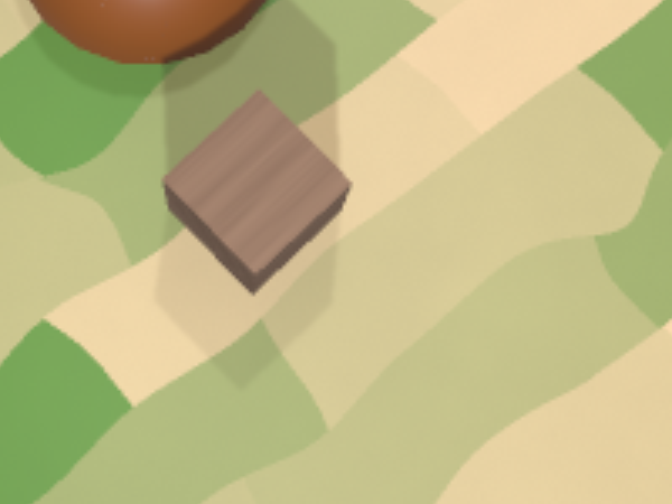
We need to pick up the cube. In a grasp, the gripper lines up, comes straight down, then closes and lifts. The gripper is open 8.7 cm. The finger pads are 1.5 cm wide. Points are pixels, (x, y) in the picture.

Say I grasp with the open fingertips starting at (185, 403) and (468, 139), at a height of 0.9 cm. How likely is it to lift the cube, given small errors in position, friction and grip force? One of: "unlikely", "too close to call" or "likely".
too close to call
